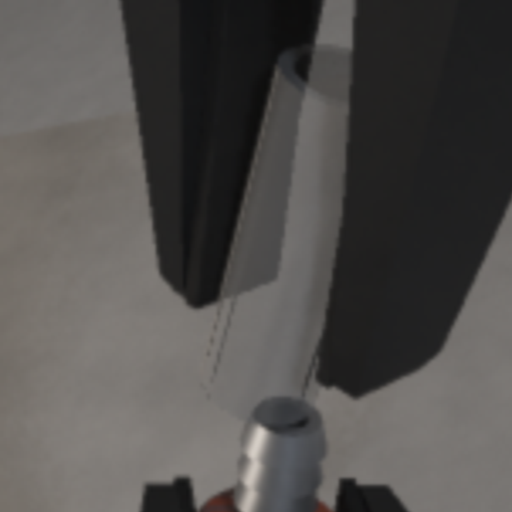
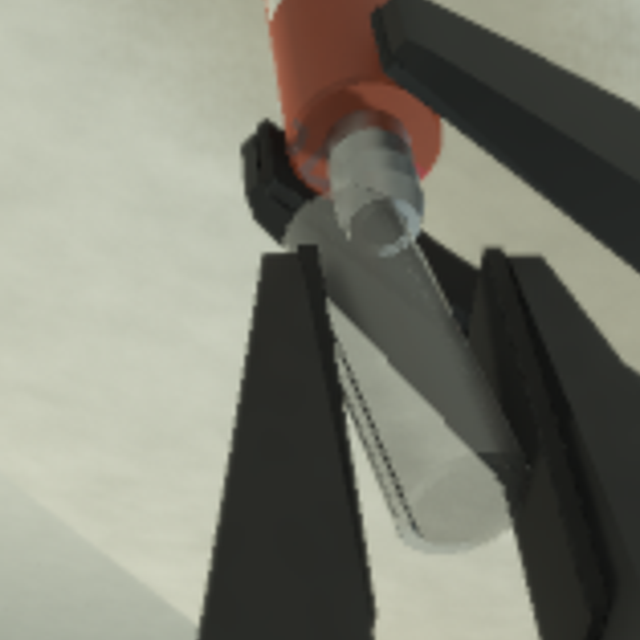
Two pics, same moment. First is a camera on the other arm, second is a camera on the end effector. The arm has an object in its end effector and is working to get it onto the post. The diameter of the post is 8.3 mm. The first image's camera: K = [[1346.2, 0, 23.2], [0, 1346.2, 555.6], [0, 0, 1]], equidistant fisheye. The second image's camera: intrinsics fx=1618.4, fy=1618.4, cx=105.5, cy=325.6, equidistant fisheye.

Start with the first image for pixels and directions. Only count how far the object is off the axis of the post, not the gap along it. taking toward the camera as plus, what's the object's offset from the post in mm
-2.5 mm

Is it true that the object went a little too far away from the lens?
Yes

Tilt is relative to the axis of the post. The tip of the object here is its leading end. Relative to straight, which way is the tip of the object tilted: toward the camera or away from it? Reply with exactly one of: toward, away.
away

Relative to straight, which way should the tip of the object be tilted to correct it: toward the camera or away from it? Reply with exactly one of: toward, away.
toward

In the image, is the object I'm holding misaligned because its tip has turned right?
No

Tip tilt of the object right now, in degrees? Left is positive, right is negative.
+7.6°

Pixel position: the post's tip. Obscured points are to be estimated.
[287, 416]

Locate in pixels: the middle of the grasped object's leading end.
[257, 387]

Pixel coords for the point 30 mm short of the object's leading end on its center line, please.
[337, 111]

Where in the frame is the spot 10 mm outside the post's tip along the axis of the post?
[300, 322]

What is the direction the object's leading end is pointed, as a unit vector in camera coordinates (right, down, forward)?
[-0.10, 0.65, 0.75]

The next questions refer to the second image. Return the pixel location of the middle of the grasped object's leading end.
[342, 235]

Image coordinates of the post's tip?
[384, 227]

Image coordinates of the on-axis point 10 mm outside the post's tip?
[399, 298]

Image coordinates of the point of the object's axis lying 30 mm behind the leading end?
[452, 475]

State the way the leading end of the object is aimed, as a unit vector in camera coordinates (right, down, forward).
[-0.18, -0.65, 0.74]

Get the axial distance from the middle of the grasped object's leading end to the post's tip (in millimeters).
1.1 mm

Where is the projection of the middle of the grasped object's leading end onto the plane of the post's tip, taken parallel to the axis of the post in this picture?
[340, 227]

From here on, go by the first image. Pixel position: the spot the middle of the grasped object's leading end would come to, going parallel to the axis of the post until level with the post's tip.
[256, 396]

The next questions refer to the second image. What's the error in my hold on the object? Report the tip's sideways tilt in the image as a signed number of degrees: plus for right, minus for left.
-9.9°

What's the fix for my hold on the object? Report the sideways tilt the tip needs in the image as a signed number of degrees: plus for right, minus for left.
9.9°
